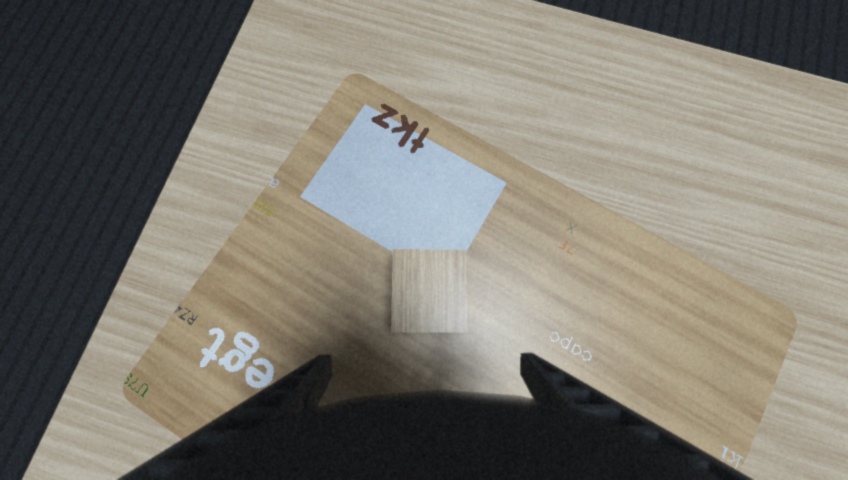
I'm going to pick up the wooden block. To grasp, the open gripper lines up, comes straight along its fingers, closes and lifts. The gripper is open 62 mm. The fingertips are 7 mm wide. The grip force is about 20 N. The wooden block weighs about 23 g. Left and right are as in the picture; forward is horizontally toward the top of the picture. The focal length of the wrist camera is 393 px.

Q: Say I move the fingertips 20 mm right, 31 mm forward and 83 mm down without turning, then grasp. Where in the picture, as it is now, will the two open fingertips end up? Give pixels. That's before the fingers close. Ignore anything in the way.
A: [405, 292] and [517, 291]

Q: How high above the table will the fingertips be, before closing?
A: 9 mm

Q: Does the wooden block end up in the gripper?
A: No

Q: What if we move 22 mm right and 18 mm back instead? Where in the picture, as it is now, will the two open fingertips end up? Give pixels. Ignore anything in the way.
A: [397, 423] and [590, 421]

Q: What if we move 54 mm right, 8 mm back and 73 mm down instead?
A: [469, 367] and [591, 366]
